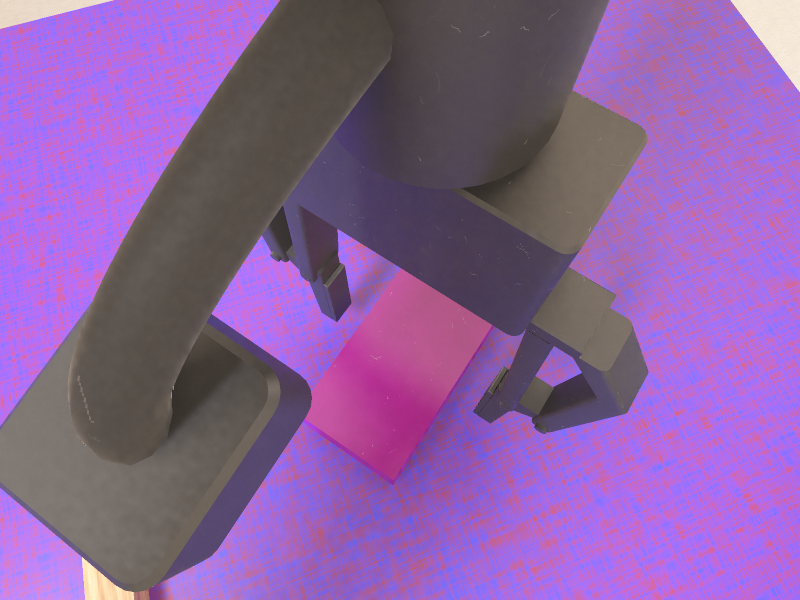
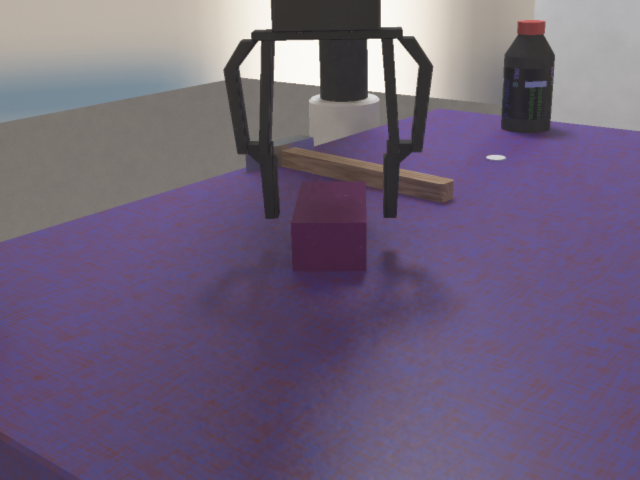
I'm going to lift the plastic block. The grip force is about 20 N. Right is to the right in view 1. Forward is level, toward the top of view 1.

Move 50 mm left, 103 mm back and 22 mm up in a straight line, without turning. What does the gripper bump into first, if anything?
Nothing
